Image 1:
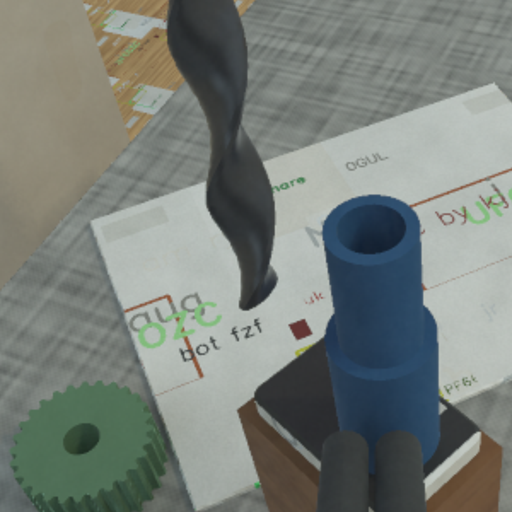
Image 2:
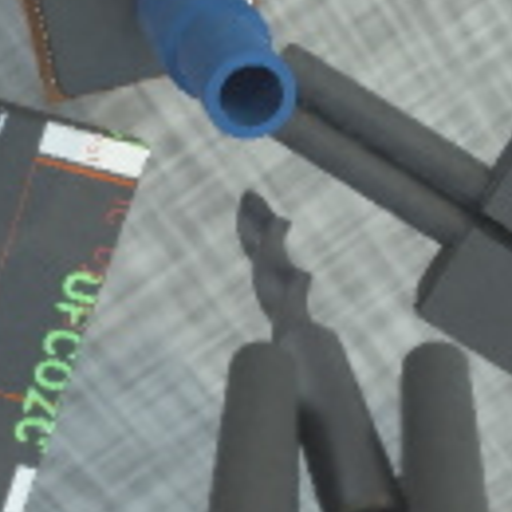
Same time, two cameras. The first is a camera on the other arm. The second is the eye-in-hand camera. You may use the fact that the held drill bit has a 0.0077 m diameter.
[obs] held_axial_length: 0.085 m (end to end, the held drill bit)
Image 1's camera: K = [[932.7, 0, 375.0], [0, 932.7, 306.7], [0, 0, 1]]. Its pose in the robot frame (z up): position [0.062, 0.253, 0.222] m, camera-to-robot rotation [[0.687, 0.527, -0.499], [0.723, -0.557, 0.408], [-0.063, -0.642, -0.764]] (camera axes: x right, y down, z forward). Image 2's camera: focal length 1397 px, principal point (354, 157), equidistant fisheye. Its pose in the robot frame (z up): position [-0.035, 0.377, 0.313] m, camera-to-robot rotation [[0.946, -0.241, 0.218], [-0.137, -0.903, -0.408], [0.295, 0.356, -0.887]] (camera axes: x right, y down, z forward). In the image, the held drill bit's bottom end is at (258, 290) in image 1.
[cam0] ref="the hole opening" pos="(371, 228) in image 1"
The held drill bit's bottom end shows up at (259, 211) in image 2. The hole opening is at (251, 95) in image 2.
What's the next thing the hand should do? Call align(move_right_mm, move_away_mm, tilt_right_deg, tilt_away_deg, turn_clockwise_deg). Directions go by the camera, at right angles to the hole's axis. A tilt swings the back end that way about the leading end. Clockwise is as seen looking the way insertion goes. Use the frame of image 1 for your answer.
align(15.3, 8.1, -1, -8, 0)
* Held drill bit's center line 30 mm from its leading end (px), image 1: (212, 69)
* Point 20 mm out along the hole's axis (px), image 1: (359, 104)
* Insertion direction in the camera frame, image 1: [0.06, 0.64, 0.76]
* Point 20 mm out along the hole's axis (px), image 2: (287, 146)
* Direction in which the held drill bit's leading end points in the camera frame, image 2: [-0.18, -0.30, 0.94]
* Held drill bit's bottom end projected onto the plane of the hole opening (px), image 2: (258, 210)
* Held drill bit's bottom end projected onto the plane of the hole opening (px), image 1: (259, 293)
